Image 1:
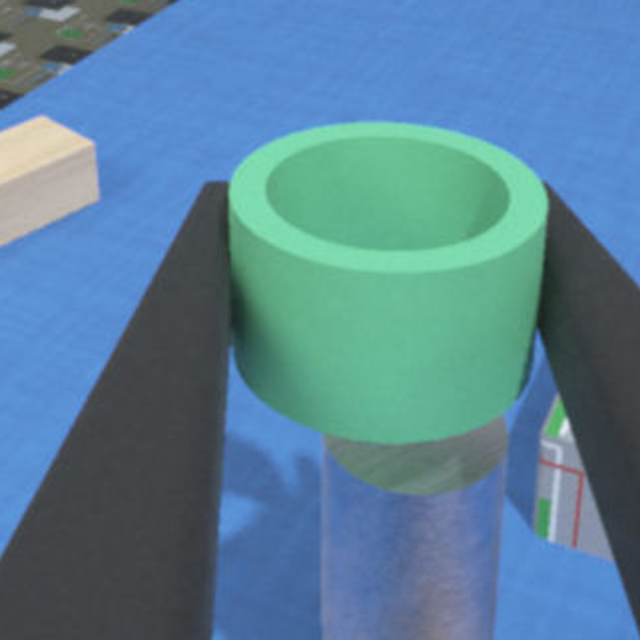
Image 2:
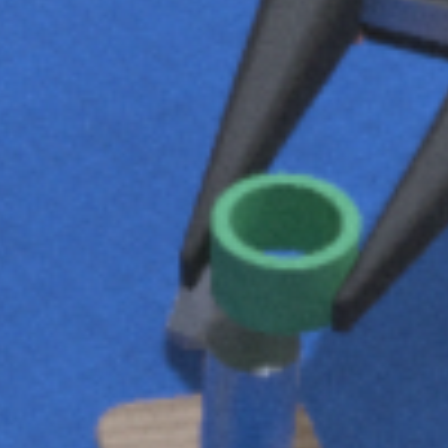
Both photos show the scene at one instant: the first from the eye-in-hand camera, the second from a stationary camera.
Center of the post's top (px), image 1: (414, 426)
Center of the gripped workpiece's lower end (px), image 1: (381, 346)
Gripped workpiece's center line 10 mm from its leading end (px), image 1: (384, 254)
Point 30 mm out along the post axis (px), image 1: (423, 165)
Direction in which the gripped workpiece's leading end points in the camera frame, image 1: [0.00, 0.93, 0.36]
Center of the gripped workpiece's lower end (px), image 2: (283, 287)
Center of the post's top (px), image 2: (254, 342)
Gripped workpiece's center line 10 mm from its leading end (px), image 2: (284, 247)
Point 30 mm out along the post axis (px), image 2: (263, 220)
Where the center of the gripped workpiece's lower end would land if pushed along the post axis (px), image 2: (278, 337)
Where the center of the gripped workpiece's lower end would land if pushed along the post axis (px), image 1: (379, 451)
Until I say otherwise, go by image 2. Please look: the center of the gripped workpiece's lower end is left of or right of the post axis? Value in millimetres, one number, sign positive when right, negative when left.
5
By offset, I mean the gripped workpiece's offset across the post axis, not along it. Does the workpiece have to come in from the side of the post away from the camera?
Yes
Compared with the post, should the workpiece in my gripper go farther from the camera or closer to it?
It should go closer to the camera.
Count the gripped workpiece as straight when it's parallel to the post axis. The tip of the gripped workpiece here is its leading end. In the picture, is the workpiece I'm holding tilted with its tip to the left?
No
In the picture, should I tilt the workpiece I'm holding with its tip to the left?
Yes
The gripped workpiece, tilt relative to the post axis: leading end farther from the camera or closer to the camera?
Farther
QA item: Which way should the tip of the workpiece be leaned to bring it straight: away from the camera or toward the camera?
The tip should be leaned 1.9° toward the camera.
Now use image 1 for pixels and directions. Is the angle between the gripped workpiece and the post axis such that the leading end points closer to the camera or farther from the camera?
Closer
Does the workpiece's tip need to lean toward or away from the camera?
It needs to lean away from the camera.
